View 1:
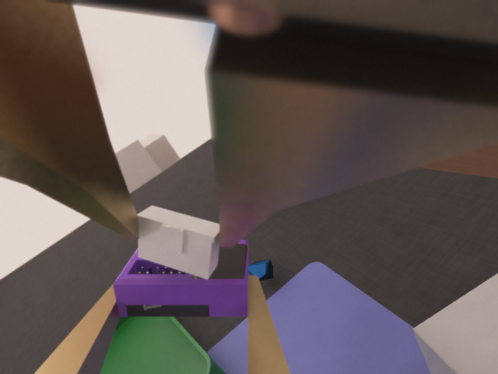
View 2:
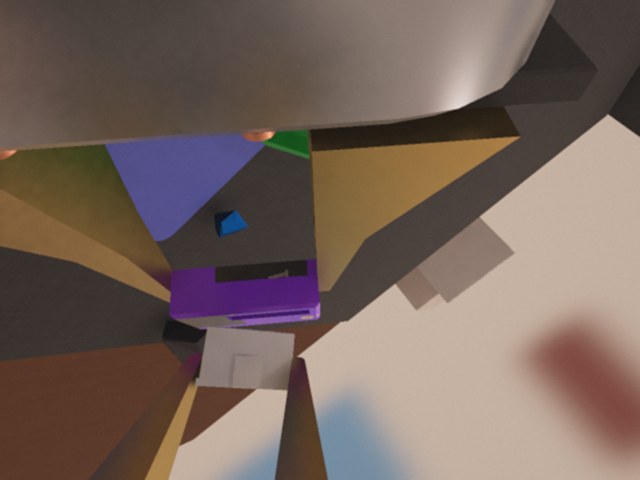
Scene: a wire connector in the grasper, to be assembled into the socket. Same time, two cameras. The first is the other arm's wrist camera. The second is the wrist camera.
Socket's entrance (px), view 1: (168, 266)
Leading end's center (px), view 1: (178, 262)
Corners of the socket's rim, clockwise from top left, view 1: (136, 259), (205, 259), (202, 274), (127, 274)
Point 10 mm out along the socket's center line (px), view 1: (165, 243)
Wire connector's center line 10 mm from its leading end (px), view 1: (179, 238)
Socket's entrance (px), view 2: (269, 315)
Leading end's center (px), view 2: (251, 331)
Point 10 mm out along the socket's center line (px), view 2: (270, 345)
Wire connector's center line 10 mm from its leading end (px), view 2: (247, 363)
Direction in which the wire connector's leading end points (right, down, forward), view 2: [0.06, -0.93, 0.36]
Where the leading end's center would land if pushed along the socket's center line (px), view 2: (250, 314)
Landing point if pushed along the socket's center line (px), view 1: (179, 274)

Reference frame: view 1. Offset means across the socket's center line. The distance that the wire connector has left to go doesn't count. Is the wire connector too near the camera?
Yes

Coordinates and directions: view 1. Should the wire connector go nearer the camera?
No

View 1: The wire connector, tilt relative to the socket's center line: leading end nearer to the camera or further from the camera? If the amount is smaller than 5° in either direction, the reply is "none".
none

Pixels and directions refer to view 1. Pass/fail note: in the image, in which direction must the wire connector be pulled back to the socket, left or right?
Left

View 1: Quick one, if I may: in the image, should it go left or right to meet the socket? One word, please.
left

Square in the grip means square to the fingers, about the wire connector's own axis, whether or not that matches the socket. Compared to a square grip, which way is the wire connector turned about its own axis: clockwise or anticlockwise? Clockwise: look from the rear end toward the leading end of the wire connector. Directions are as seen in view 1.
Clockwise

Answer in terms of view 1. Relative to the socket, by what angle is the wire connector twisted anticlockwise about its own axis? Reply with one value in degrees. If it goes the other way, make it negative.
-16

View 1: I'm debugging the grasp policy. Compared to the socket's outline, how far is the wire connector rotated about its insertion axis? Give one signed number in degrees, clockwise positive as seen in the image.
16°
